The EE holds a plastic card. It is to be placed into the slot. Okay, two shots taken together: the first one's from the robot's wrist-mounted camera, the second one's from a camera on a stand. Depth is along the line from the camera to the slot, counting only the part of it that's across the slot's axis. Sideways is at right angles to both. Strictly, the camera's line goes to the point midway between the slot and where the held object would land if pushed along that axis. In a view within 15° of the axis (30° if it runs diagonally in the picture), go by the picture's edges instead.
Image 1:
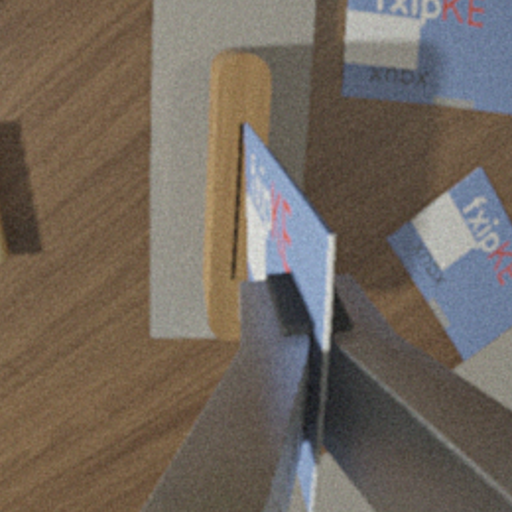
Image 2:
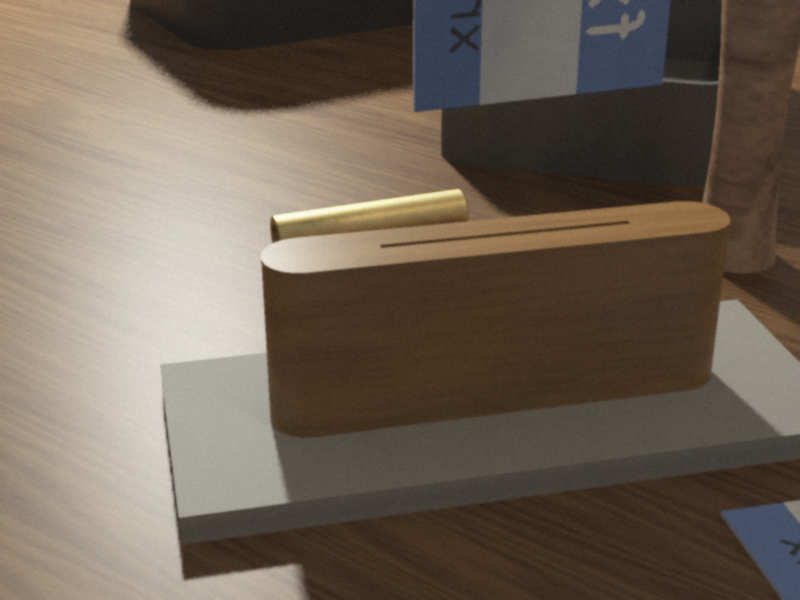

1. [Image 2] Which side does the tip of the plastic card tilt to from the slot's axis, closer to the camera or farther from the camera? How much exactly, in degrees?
1° farther

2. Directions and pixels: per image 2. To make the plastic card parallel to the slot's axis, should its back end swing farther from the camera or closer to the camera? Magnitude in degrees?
1° farther

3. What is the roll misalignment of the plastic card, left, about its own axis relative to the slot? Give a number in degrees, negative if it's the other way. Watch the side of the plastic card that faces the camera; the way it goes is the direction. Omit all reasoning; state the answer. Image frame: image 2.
-5

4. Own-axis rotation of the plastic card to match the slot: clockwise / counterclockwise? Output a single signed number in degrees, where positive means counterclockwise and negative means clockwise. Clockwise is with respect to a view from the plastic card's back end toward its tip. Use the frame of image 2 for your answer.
-5

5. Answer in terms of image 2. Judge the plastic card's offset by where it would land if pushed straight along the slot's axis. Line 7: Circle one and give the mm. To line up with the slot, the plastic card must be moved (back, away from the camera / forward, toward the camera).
Forward, toward the camera, 2.1 mm

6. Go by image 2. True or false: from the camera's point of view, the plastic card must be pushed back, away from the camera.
False
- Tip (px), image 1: (249, 216)
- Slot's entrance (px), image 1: (237, 204)
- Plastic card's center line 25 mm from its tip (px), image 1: (263, 249)
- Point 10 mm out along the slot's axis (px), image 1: (240, 214)
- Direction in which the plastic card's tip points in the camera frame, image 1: [-0.04, -0.39, 0.92]
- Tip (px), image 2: (540, 97)
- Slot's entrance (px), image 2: (507, 234)
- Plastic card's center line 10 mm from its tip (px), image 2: (543, 49)
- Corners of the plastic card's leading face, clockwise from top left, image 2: (419, 110), (654, 84), (656, 85), (421, 111)
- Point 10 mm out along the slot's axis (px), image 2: (508, 190)
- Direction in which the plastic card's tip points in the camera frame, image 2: [0.00, 0.88, 0.47]
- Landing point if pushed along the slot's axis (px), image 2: (534, 231)
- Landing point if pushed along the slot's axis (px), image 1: (238, 187)

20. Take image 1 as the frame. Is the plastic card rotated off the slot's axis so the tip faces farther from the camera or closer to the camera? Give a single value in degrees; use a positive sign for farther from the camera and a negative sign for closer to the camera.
0
